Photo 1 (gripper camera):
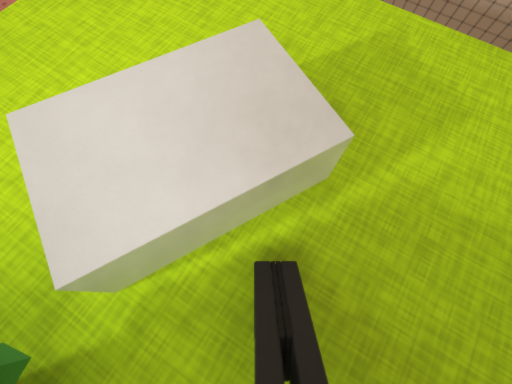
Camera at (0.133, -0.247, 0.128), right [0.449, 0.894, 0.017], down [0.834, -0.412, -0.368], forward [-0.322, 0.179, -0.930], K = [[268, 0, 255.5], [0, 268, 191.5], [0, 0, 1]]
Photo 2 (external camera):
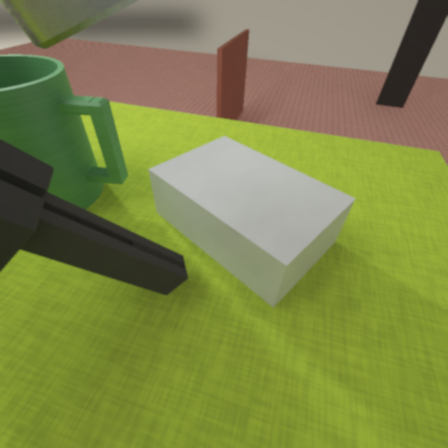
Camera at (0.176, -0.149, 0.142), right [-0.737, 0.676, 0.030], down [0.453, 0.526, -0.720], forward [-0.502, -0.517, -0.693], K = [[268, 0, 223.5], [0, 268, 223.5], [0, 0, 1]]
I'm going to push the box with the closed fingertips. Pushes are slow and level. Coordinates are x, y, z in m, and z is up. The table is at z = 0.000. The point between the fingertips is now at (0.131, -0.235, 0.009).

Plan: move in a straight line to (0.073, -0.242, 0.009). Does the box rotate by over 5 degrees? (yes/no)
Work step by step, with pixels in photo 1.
The push goes from (274, 279) to (205, 174).
In photo 1, it goes mostly up.
The center of mass is at (190, 150). Projected to the push's height, it's at (194, 161).
The push's line passes through the center of mass.
Pushing up, through the center of mass, slides it with almost no turn.
Answer: no

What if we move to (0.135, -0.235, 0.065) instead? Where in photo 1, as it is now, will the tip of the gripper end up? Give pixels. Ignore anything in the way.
(302, 278)

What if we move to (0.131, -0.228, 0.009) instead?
(289, 271)
